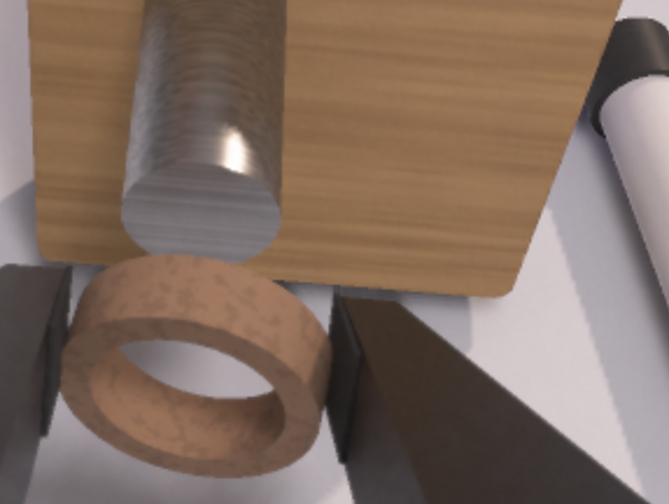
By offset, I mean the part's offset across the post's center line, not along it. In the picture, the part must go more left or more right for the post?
More left

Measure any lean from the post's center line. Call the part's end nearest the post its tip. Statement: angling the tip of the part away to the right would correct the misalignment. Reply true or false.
false

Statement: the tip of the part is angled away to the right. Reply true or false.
true

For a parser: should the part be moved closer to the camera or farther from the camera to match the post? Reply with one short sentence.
It should be moved farther from the camera.

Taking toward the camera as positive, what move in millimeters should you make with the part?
-1 mm
